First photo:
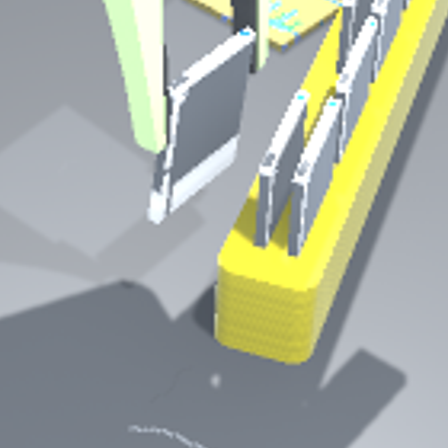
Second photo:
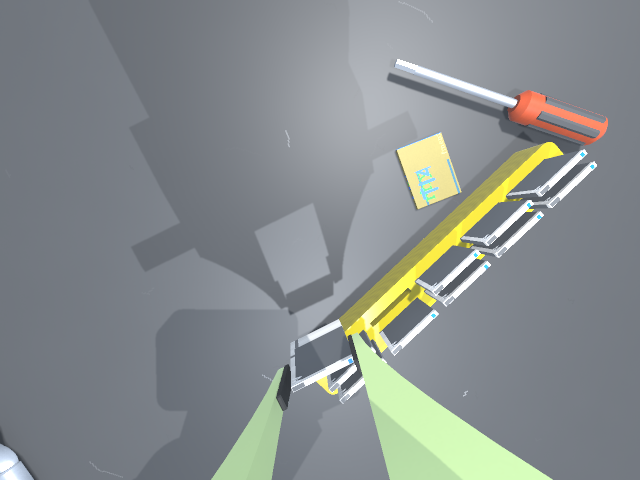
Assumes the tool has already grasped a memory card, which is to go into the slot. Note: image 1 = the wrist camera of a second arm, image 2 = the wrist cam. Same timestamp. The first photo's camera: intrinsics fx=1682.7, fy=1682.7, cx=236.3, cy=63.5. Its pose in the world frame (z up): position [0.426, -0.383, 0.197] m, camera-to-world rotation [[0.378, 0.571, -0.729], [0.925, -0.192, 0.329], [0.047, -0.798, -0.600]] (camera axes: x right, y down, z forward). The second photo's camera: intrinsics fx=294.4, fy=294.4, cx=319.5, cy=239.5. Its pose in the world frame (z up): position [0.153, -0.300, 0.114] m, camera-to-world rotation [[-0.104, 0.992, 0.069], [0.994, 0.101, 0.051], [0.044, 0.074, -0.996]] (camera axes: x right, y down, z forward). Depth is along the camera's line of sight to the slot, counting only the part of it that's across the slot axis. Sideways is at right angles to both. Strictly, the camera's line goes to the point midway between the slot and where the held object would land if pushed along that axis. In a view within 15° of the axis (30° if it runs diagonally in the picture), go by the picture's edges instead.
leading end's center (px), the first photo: (192, 189)
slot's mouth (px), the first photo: (319, 119)
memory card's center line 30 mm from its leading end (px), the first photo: (210, 66)
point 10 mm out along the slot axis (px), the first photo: (323, 80)
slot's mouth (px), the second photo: (390, 307)
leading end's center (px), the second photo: (315, 332)
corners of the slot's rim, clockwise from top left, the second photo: (369, 323), (408, 287), (411, 291), (373, 327)
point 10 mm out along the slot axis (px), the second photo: (397, 314)
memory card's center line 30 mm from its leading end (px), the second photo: (323, 370)
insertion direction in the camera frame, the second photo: [-0.04, -0.07, 1.00]
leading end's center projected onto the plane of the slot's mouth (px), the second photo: (315, 330)
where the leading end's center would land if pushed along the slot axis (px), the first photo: (191, 199)
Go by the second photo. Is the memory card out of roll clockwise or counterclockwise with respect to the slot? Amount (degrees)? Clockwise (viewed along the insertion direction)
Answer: clockwise, 18.1 degrees
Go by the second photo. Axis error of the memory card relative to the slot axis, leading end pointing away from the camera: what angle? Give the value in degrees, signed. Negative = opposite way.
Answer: -4.4
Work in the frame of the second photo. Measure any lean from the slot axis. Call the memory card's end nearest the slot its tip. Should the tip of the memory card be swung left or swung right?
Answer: It should be swung right.
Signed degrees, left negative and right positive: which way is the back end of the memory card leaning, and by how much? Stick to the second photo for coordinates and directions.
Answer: +1.8°
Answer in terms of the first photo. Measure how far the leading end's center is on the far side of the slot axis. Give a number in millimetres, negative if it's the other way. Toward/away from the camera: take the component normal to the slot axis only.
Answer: -27
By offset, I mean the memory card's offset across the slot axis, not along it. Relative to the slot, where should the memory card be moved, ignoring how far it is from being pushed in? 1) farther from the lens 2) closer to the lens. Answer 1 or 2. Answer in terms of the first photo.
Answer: 1
